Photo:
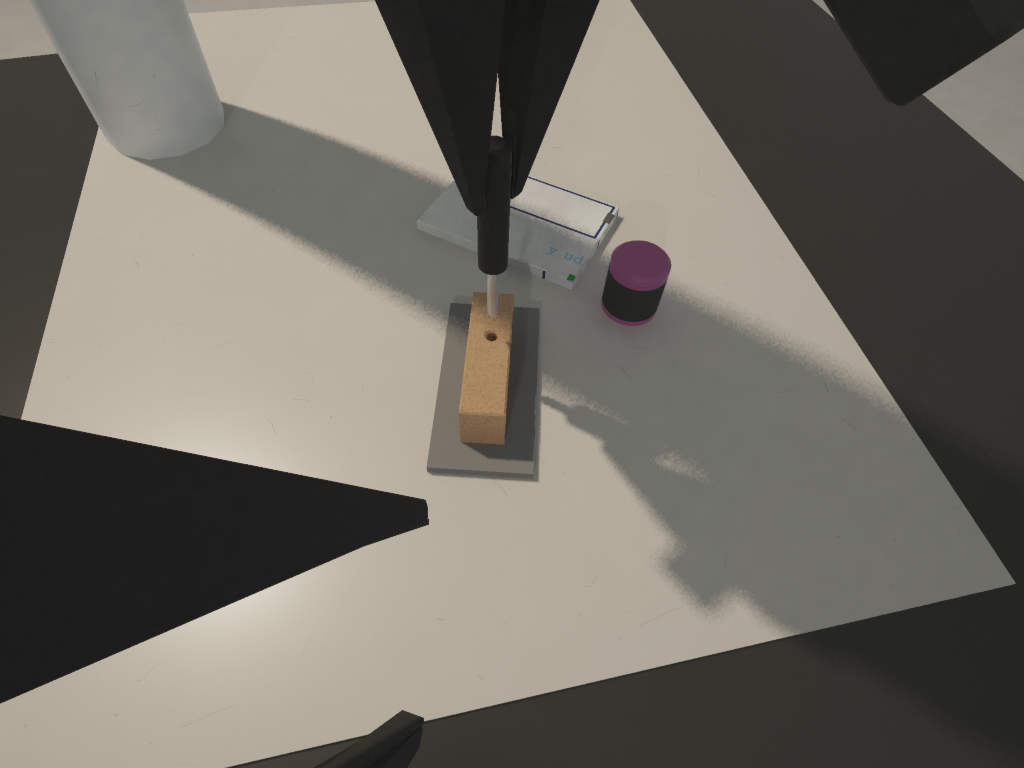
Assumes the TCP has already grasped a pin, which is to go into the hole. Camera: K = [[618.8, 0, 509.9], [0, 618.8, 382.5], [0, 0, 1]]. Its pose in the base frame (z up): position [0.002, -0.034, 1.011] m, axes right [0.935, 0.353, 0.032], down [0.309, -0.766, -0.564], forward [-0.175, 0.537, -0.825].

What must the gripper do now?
It's lined up and straight, so guide it straight in.
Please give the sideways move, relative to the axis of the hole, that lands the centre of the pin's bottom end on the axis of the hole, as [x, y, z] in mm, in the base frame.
[-0.2, 0.1, 0.0]
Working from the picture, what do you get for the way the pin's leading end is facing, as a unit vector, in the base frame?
[0.00, 0.00, -1.00]
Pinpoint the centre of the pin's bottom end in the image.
[492, 319]
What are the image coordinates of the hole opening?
[491, 335]
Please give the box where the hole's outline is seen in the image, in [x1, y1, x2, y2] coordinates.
[486, 331, 497, 339]
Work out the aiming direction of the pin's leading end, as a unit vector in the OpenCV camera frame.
[-0.03, 0.56, 0.83]
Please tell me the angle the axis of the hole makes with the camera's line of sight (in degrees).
39
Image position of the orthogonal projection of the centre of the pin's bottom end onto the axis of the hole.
[492, 319]
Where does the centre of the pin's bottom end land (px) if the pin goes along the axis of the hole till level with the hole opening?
[492, 335]
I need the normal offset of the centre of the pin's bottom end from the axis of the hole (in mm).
0.2
